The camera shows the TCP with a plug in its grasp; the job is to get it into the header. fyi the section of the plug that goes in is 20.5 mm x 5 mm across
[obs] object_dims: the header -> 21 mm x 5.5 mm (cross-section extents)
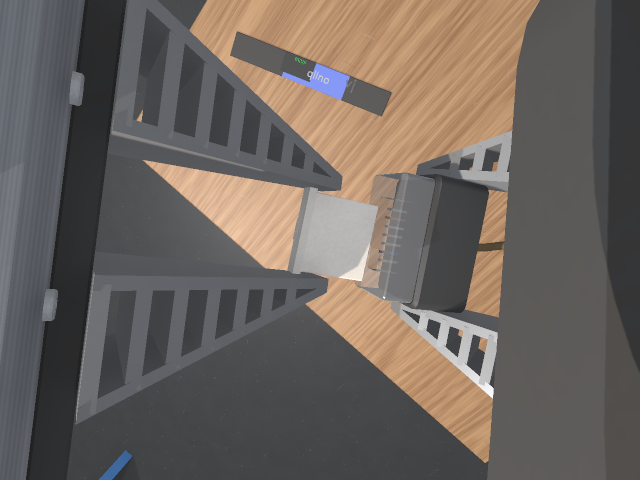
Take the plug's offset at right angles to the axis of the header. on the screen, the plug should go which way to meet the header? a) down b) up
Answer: b

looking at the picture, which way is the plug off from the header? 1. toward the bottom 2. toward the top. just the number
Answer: 1

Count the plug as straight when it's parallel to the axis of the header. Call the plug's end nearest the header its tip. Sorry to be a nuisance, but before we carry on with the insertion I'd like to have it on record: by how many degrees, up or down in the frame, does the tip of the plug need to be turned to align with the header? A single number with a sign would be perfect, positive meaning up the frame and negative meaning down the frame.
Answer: +2.1°

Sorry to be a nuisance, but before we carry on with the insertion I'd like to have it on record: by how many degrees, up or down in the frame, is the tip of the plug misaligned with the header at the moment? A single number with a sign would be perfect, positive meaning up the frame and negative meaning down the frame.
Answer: -2.1°

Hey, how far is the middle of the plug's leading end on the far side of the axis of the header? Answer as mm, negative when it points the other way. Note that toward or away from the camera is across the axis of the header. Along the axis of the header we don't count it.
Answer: -4.0

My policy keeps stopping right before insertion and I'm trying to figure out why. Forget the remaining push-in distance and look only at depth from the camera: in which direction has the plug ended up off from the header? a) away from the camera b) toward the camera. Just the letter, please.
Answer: b

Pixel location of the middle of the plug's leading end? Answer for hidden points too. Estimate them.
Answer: (367,243)

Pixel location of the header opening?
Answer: (378,233)

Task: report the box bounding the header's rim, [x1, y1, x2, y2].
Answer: [367, 197, 389, 271]

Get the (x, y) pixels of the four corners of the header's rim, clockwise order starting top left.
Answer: (380,197), (389,197), (375,271), (367,267)

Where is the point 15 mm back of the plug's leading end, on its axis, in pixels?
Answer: (315,232)

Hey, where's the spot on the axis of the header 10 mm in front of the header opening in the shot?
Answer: (346,228)

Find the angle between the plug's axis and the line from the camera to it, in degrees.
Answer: 63.9 degrees

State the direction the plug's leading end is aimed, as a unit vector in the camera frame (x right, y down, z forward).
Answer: [0.93, 0.18, 0.33]

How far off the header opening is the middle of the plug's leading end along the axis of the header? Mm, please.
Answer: 5.1 mm

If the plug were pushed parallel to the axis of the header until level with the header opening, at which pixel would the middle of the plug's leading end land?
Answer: (383,245)

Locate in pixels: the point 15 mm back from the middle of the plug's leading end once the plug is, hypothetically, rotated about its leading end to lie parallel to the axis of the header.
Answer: (315,235)

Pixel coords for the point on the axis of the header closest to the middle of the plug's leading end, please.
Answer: (362,231)

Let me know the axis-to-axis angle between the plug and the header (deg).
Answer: 2.5 degrees
